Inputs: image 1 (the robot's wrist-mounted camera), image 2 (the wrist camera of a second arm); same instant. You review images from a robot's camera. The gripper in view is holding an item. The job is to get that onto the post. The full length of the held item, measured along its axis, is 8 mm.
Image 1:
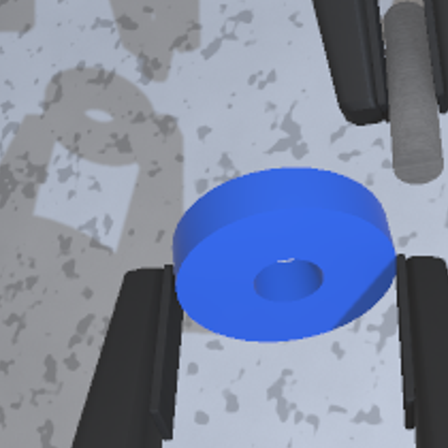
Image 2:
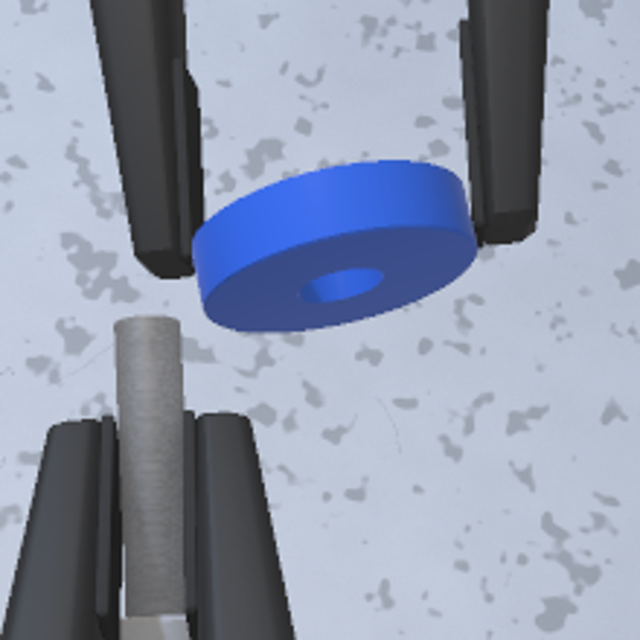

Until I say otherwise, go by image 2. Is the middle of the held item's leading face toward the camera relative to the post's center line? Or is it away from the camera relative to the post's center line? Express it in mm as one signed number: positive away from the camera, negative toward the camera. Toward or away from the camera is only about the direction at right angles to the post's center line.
6.2
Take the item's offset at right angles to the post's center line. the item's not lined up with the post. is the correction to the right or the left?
to the left
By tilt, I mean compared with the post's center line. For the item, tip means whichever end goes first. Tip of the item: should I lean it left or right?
Left.
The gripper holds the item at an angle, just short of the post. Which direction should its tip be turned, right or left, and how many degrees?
Left, 8 degrees
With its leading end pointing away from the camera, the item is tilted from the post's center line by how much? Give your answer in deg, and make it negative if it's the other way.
-2
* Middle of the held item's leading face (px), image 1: (281, 241)
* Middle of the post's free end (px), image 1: (418, 167)
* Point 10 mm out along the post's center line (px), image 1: (422, 216)
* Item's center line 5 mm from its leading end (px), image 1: (286, 265)
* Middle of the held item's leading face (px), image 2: (340, 285)
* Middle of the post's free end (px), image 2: (147, 324)
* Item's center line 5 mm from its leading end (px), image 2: (332, 248)
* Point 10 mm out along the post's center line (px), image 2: (143, 243)
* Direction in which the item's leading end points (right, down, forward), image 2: [0.19, 0.97, -0.14]
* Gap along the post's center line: 5.3 mm
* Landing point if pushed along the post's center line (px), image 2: (343, 327)
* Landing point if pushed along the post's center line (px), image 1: (282, 216)
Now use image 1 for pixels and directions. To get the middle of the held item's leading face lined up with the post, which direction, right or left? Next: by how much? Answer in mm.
Right, 22.2 mm
